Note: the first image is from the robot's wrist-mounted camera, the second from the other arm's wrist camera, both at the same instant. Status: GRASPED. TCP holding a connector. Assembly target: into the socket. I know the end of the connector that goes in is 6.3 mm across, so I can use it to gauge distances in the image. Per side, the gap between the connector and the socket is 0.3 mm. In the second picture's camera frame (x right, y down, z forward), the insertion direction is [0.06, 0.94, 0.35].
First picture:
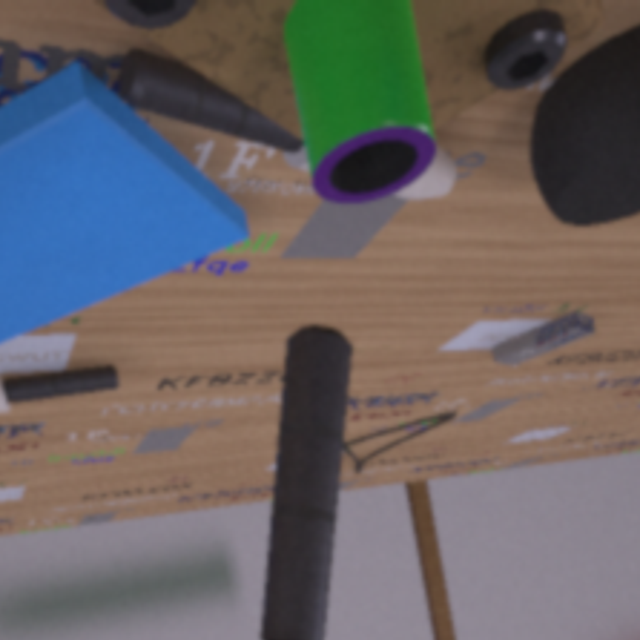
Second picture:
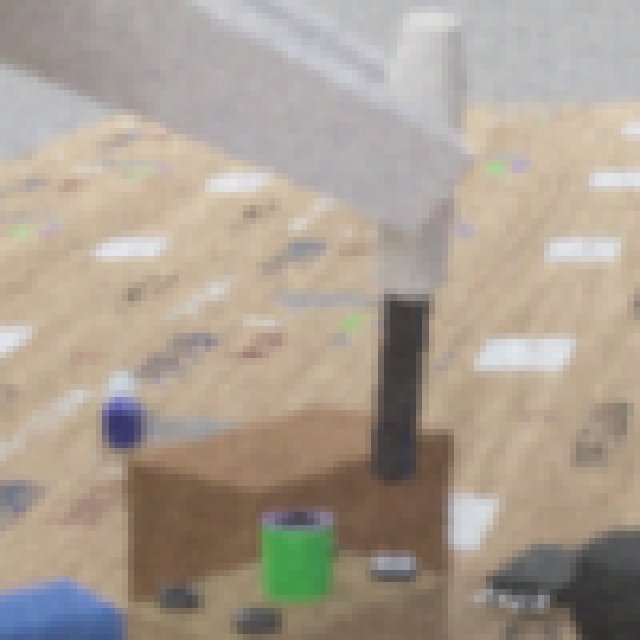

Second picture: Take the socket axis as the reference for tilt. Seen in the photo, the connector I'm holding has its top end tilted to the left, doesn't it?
No
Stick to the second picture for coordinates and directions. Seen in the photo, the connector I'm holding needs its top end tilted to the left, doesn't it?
Yes
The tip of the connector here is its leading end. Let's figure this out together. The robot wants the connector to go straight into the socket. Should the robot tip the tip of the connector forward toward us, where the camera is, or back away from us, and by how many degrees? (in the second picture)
Forward toward us, 17 degrees.
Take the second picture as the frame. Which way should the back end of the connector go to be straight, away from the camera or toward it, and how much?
Away from the camera, 17 degrees.
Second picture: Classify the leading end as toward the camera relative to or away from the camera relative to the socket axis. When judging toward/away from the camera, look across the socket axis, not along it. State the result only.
Toward
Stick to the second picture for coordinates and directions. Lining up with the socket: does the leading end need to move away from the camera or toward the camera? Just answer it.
Away
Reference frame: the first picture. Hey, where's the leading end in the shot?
(320, 334)
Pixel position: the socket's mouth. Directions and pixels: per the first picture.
(373, 167)
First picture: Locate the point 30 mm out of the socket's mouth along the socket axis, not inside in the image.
(443, 552)
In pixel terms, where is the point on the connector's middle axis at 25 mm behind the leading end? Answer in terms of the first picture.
(296, 600)
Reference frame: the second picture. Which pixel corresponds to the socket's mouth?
(297, 520)
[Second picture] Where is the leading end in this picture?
(392, 474)
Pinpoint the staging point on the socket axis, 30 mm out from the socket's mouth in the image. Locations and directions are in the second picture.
(296, 310)
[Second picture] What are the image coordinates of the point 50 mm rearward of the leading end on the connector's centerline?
(421, 134)
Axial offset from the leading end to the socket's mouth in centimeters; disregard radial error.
0.72 cm
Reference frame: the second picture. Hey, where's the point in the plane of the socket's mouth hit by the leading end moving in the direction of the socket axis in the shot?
(391, 524)
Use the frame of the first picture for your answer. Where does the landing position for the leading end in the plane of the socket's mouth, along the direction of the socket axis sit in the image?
(305, 254)
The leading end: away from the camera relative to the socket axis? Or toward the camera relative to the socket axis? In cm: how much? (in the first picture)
Away, 1.13 cm
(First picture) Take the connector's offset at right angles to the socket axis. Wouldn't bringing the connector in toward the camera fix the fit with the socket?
Yes
